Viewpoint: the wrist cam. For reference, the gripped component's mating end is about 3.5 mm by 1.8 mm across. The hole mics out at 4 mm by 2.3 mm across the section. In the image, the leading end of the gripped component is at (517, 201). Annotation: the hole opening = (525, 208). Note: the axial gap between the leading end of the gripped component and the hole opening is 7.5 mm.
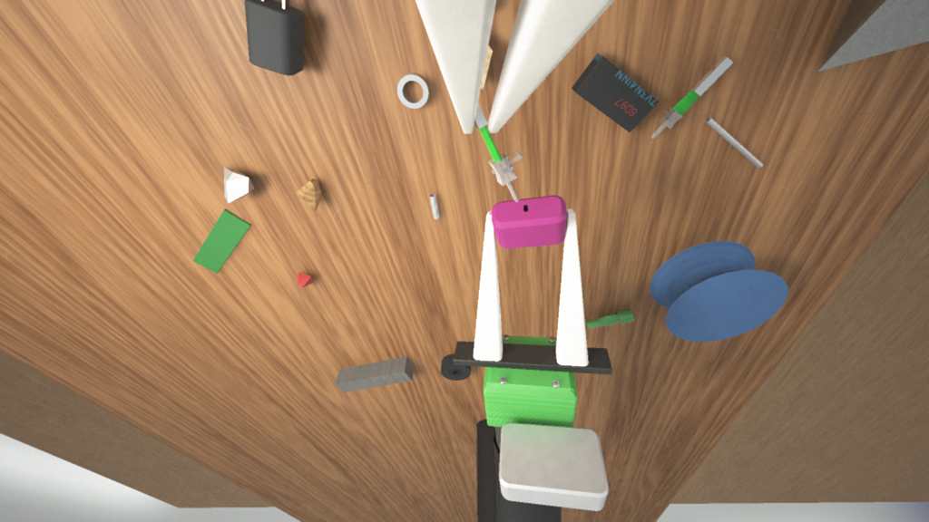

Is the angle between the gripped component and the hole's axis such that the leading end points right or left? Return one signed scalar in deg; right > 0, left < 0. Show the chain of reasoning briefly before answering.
Leading end at (517, 201)
30 mm back along its center line: (489, 142)
If it were straight, that would be at (508, 157)
The difference has a component of 17.4 px left
At about 2.5 px/mm, that's 17.4 / 2.5 = 7.0 mm
Its rear end leans asin(7.0 / 30) = 13° that way, so its leading end points right
Answer: 13
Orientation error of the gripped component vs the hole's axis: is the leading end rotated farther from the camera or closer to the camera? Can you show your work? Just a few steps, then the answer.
If it were straight, the gripped component would be seen about 35° from end-on
It's seen about 66° from end-on
Its rear end leans 66 - 35 = 31° farther from the camera, so its leading end points closer to the camera
Answer: closer
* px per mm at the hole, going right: 2.1
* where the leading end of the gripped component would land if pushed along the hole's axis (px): (518, 209)
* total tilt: 33°
